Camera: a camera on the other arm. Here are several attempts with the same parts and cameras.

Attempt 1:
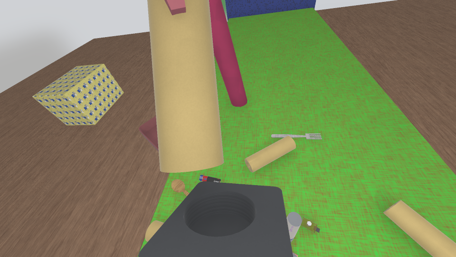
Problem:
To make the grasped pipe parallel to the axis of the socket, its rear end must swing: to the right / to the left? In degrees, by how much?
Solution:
right, 1.8°
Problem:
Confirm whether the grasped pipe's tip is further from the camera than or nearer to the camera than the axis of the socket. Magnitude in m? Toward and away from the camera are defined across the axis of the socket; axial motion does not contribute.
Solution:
further, 0.017 m
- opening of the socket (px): [220, 208]
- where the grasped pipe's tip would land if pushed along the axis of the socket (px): [195, 194]

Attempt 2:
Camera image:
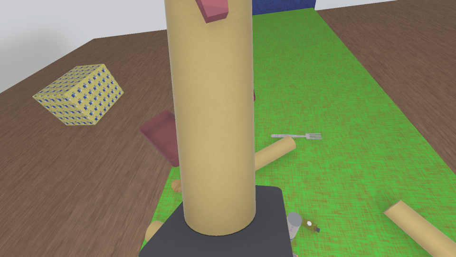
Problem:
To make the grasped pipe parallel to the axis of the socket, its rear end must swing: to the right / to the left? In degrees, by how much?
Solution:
right, 0.6°
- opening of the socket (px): [220, 208]
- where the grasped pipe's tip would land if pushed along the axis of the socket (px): [220, 208]

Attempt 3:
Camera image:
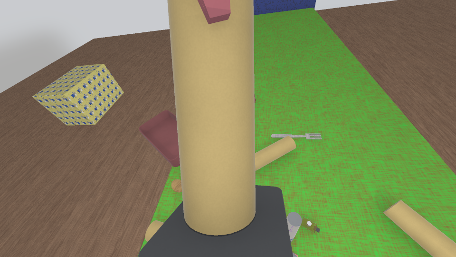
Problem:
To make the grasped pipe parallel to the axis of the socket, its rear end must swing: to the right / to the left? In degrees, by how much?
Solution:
0.0°
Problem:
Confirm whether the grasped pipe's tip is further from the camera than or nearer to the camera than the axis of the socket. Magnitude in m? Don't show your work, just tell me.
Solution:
0.000 m
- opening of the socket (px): [220, 208]
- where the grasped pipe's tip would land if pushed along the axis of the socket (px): [220, 208]

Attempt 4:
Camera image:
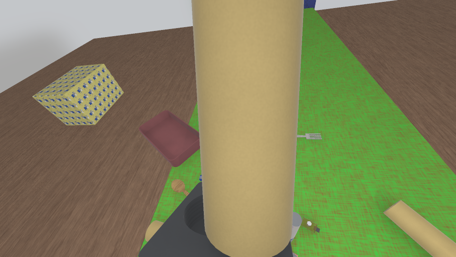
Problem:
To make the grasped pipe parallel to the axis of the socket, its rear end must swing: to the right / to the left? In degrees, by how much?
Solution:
left, 0.5°
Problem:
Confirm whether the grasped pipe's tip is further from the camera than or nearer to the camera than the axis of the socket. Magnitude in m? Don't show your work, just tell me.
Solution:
nearer, 0.014 m
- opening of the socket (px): [220, 208]
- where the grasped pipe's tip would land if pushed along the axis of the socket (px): [247, 228]

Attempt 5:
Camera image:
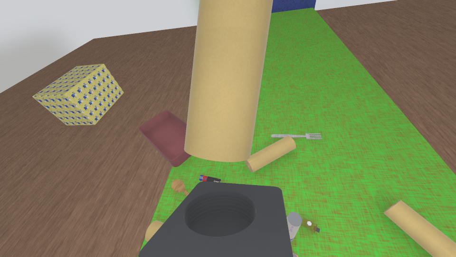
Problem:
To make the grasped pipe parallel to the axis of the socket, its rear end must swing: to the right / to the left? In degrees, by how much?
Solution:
left, 9.4°
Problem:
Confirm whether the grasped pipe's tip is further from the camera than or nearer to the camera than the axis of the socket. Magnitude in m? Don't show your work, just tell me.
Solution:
further, 0.011 m
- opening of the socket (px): [220, 208]
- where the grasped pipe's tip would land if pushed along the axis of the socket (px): [219, 197]

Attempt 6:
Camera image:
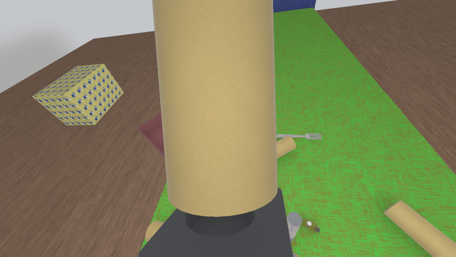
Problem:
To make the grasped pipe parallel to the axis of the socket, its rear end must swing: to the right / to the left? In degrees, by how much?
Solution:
right, 0.7°
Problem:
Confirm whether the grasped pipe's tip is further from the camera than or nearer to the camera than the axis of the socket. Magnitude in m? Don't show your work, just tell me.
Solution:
nearer, 0.026 m
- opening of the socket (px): [220, 208]
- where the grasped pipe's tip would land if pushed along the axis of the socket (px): [225, 250]

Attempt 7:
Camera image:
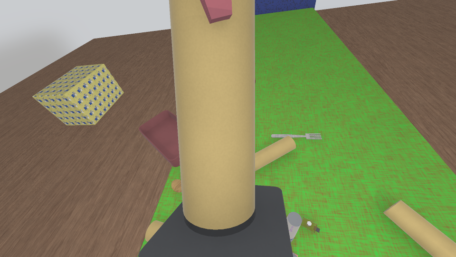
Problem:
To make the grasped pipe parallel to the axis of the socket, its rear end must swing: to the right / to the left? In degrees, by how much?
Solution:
left, 0.5°
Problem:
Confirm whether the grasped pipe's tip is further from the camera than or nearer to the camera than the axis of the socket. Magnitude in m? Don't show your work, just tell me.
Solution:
0.000 m
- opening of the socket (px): [220, 208]
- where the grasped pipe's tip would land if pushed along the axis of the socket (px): [219, 208]
